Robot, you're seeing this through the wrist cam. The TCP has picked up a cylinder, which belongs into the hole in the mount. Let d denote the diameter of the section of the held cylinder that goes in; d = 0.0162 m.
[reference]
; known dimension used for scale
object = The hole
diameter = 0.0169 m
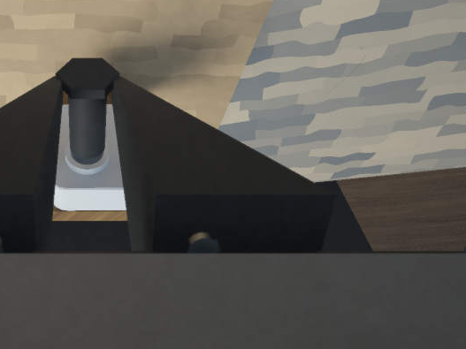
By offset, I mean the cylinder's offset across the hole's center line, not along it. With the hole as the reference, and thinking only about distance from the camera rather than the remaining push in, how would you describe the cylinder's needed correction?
Further from the camera

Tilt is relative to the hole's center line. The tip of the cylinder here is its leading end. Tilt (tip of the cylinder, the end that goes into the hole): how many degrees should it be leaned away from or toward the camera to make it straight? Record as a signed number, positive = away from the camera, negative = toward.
8°

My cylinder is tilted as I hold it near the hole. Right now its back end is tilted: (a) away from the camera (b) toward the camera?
a

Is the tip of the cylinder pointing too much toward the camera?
Yes
